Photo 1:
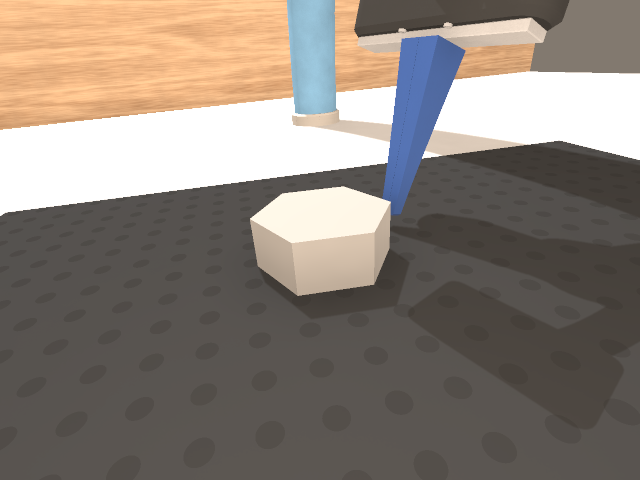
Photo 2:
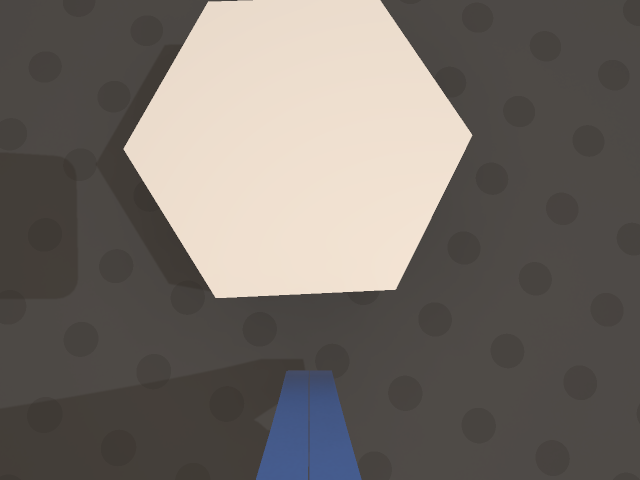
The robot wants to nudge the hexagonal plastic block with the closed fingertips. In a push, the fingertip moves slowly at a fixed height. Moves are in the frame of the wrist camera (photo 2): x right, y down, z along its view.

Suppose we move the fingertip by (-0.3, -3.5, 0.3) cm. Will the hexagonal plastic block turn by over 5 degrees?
No.

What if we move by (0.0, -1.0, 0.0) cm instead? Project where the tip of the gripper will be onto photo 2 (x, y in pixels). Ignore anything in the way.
(309, 345)

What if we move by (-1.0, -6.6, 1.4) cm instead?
(278, 153)

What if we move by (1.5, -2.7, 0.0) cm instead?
(361, 283)

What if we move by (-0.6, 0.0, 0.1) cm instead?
(286, 379)

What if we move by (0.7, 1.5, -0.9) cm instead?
(334, 450)
